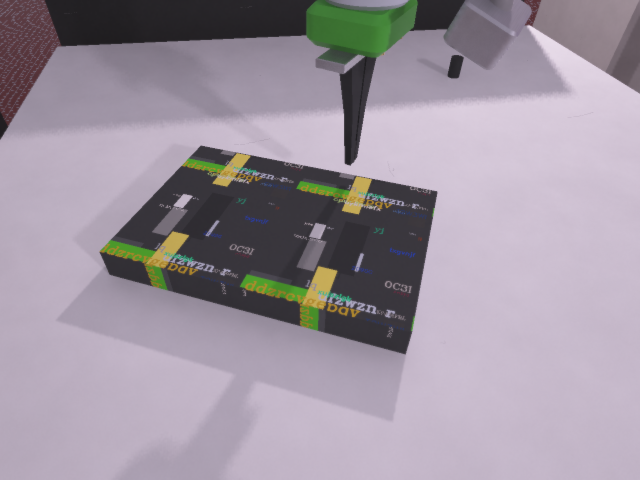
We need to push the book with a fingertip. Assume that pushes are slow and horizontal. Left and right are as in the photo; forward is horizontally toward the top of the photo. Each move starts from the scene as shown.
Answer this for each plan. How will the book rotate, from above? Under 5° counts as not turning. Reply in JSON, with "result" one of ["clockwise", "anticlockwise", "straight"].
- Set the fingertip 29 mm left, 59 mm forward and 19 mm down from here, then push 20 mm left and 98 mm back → {"result": "straight"}
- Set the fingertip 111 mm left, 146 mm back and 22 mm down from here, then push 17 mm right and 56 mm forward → {"result": "clockwise"}
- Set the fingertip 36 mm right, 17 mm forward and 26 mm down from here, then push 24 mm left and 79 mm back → {"result": "clockwise"}
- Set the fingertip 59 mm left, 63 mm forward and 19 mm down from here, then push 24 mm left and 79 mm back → {"result": "anticlockwise"}
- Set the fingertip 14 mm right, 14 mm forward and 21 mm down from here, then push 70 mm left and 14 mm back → {"result": "anticlockwise"}
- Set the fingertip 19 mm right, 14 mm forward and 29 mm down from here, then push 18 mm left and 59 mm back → {"result": "clockwise"}
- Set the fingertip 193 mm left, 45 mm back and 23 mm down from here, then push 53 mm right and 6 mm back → {"result": "straight"}
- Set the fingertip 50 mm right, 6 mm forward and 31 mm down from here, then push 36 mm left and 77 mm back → {"result": "clockwise"}
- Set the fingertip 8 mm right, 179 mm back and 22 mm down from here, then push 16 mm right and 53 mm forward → {"result": "anticlockwise"}
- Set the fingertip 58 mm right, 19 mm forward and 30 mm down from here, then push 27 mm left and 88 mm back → {"result": "clockwise"}
